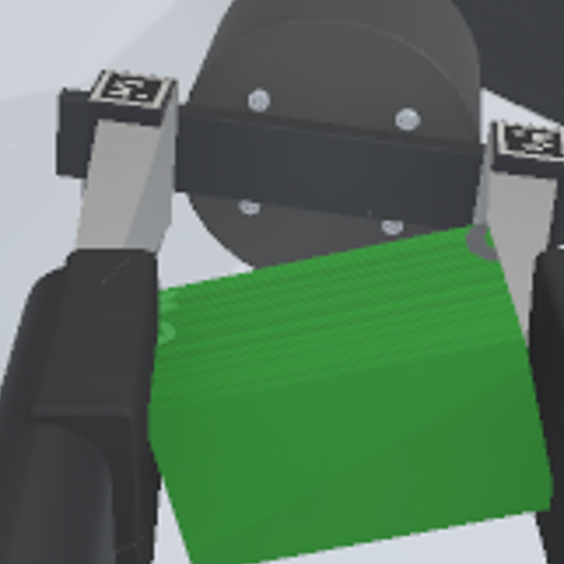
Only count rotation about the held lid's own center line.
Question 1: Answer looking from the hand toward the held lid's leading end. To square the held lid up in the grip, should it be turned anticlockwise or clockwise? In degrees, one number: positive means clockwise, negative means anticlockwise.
+13

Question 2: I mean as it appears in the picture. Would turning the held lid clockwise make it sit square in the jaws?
Yes
